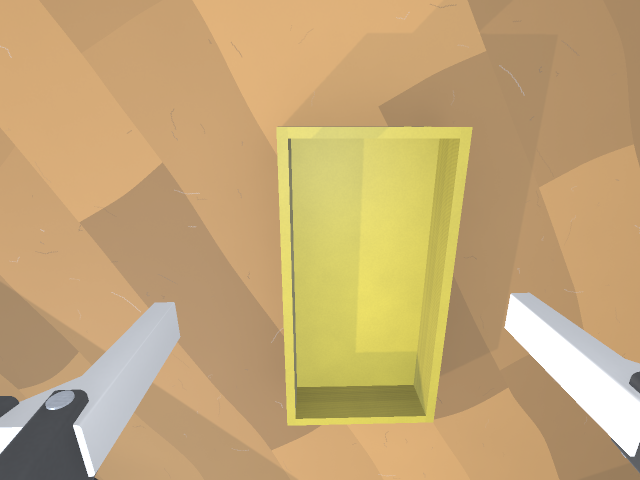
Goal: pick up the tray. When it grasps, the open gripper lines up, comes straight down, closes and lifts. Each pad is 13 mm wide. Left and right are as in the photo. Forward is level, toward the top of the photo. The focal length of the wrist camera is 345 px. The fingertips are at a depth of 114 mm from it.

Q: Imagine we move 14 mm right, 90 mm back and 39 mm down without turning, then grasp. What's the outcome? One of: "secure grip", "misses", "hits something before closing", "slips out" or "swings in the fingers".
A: misses
